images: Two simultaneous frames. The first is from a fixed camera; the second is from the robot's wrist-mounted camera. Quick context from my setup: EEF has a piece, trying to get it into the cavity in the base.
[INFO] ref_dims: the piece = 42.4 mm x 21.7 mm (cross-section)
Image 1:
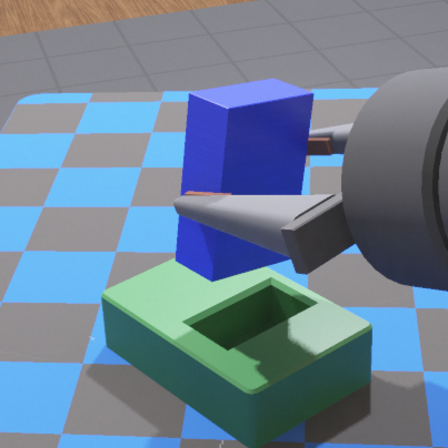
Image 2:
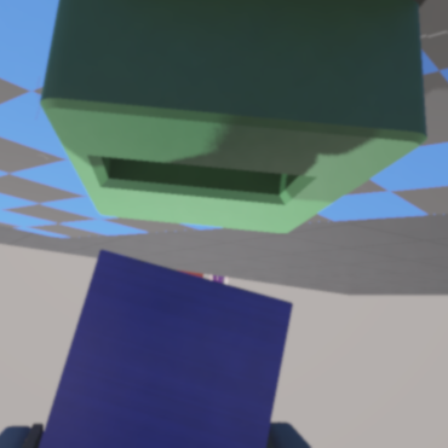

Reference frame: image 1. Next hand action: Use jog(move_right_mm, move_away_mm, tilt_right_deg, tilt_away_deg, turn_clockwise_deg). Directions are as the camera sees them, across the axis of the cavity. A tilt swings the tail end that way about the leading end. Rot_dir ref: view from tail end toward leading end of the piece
jog(5.4, -4.5, -7, -7, 0)
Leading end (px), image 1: (234, 260)
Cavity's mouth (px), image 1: (250, 312)
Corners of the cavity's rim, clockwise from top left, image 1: (188, 321), (270, 280), (311, 302), (227, 346)
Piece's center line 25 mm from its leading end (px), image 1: (240, 200)
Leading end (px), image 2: (192, 278)
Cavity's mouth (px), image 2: (196, 182)
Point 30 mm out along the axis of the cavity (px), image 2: (186, 316)
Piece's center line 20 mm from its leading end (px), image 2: (169, 367)
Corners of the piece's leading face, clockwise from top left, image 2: (100, 248), (293, 302), (271, 305), (109, 259)
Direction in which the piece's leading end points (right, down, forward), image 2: [0.27, -0.92, 0.29]
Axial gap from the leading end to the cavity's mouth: 21.4 mm
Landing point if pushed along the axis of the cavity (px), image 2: (199, 190)
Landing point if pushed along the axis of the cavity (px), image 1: (236, 306)
